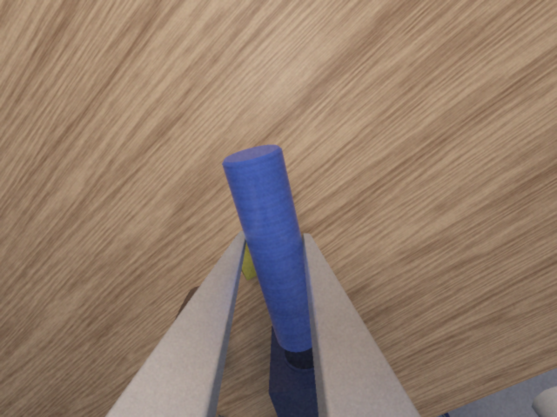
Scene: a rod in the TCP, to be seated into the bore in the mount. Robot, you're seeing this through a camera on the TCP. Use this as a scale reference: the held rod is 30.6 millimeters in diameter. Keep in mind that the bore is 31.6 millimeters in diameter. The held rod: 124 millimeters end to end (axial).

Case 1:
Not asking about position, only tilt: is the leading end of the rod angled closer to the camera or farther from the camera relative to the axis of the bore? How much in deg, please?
1 degree closer
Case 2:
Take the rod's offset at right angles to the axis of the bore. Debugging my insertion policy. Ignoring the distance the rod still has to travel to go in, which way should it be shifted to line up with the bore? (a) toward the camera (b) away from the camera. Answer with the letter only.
b
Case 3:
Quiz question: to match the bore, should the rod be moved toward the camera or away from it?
Away from it
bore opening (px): (305, 348)
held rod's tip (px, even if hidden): (299, 333)
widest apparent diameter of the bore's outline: 43 px
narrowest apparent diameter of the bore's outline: 38 px
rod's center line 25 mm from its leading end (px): (291, 305)
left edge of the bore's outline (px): (284, 354)
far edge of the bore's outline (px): (301, 331)
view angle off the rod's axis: 43 degrees
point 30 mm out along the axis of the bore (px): (297, 319)
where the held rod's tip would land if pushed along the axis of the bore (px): (305, 357)
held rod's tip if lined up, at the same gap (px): (299, 324)
